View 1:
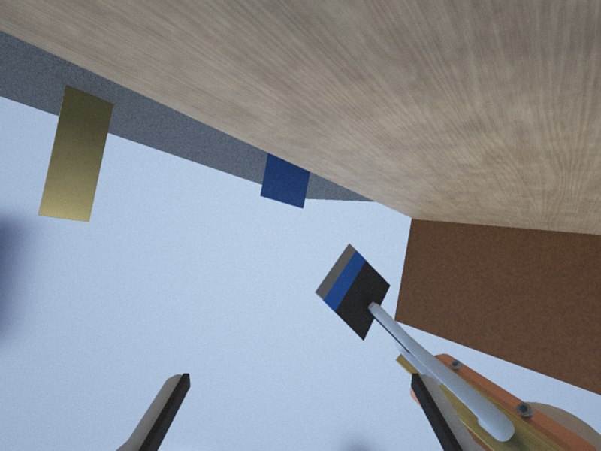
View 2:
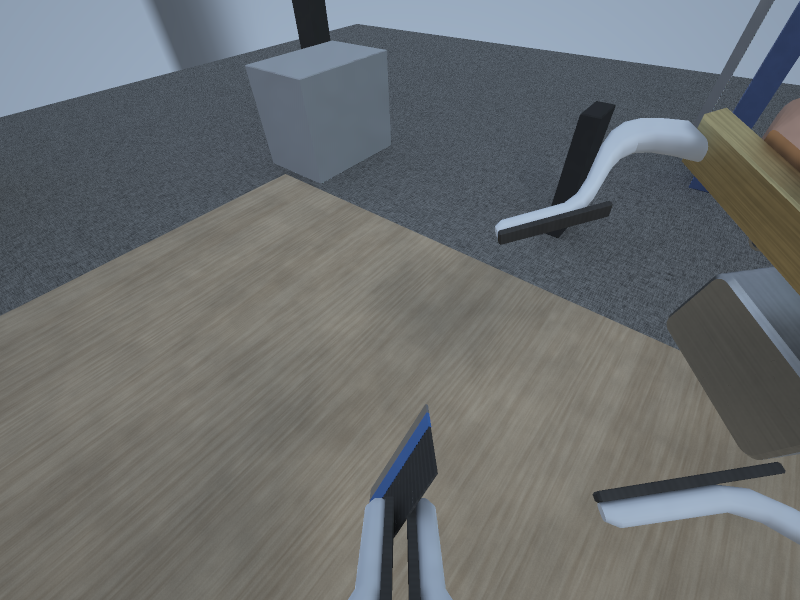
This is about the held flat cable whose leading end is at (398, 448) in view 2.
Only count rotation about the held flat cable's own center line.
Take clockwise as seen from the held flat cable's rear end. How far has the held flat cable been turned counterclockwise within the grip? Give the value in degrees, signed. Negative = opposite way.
-29.8
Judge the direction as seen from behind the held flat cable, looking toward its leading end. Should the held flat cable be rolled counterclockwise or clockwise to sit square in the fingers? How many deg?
counterclockwise, 29.8°
